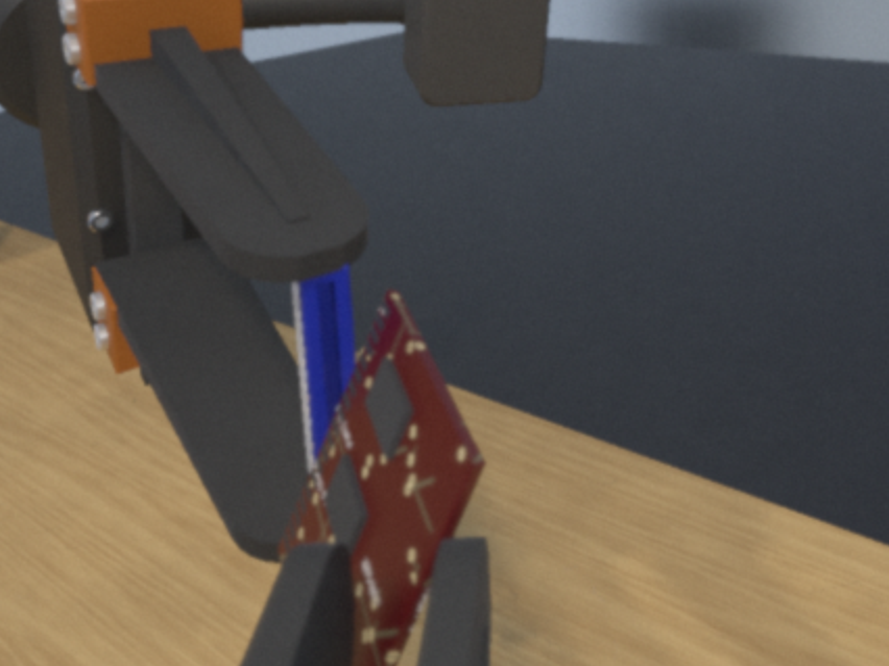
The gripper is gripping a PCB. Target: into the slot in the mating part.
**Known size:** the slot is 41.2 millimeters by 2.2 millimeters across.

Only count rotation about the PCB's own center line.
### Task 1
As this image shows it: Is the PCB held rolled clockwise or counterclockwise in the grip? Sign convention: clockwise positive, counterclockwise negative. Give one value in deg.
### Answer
27
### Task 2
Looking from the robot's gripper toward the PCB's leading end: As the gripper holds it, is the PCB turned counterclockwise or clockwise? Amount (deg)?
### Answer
clockwise, 27°
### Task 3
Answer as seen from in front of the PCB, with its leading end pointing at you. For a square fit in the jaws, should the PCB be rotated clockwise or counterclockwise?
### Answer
clockwise
